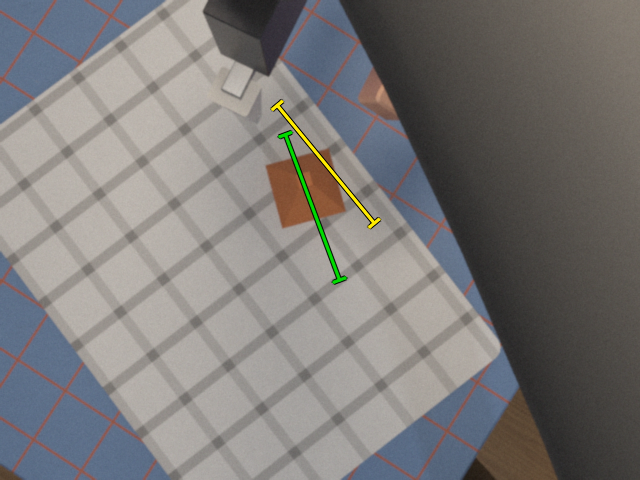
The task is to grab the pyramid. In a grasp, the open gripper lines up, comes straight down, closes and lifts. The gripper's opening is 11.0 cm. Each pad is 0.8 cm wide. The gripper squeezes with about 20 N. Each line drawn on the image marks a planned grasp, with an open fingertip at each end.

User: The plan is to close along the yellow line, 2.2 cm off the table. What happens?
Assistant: It slips out as the fingers close.
